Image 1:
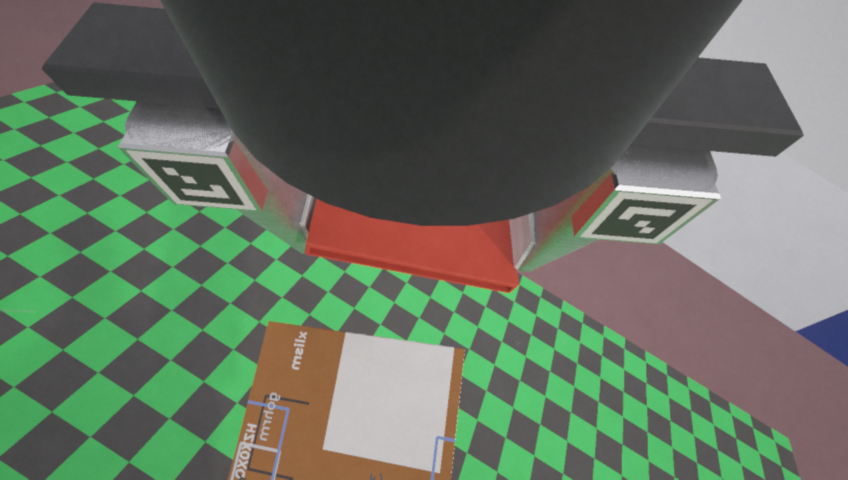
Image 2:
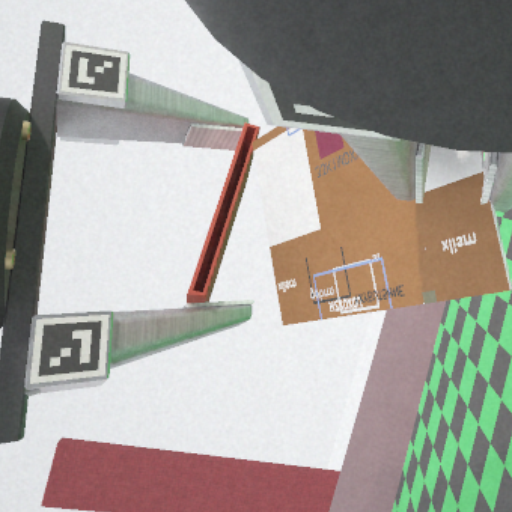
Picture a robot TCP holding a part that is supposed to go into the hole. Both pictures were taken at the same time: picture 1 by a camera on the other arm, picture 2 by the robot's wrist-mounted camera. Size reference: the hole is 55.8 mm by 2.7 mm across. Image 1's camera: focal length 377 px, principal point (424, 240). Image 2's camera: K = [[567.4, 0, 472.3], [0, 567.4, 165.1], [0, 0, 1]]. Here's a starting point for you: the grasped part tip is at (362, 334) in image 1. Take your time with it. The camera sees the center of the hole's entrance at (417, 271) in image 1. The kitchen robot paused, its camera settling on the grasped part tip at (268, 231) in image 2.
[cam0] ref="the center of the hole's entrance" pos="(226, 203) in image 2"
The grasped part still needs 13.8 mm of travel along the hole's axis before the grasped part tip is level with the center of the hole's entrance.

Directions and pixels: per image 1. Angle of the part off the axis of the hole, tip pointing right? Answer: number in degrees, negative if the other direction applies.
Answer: 5
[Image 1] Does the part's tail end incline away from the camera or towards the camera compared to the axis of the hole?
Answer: away
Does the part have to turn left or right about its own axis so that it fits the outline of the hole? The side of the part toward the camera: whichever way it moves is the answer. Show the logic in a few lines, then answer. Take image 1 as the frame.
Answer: Across its tip, its midline runs from (273, 321) to (459, 348)
Matched to the hole, that would run from (259, 318) to (452, 348)
So it's rolled about 26° left
So: right
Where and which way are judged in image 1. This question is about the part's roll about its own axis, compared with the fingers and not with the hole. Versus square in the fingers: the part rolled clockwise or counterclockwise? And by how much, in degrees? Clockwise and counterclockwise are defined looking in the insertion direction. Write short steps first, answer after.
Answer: Across its tip, its midline runs from (273, 321) to (459, 348)
Square in the fingers, that would run from (259, 318) to (452, 348)
So it's rolled about 26° counterclockwise
So: counterclockwise, 26 degrees
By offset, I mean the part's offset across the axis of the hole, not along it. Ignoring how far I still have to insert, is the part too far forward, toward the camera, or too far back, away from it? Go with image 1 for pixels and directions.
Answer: It's too far back.
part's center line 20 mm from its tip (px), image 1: (347, 416)
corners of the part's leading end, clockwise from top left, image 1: (273, 321), (459, 348), (459, 348), (274, 321)
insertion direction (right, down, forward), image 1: [0.01, -0.81, 0.59]
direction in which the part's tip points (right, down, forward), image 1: [0.14, -0.95, 0.28]
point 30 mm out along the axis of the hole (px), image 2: (233, 165)
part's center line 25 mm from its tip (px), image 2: (313, 214)
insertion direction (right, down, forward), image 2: [-0.42, 0.39, 0.82]
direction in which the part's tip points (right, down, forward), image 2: [-0.71, 0.26, 0.66]
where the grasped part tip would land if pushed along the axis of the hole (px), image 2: (262, 244)
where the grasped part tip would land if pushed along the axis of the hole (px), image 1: (367, 288)
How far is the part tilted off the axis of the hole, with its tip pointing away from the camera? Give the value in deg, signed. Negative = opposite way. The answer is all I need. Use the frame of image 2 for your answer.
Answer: 1
